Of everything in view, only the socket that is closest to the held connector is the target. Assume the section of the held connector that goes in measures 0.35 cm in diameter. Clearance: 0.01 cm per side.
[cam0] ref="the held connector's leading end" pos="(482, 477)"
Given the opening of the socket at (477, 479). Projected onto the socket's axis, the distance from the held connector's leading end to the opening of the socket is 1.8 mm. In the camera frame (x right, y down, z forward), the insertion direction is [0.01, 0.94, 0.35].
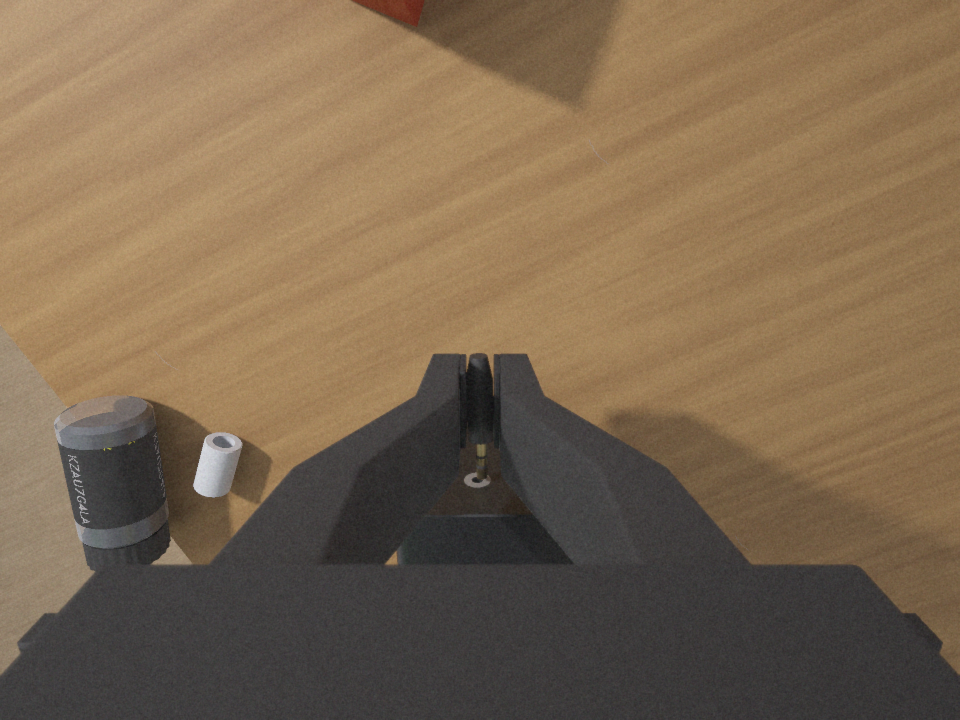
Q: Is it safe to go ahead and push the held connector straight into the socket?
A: No. Move the held connector 2 mm left and 2 mm to the far side. Then guide it straight in.

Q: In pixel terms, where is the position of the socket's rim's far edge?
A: (477, 476)

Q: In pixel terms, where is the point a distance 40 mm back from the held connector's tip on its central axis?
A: (478, 358)

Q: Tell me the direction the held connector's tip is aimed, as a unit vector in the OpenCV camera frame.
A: [0.03, 0.94, 0.34]

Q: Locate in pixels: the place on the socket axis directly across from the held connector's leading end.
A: (477, 475)

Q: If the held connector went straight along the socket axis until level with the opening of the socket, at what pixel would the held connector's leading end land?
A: (482, 482)

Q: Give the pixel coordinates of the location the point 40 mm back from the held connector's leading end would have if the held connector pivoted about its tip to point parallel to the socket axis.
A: (481, 359)
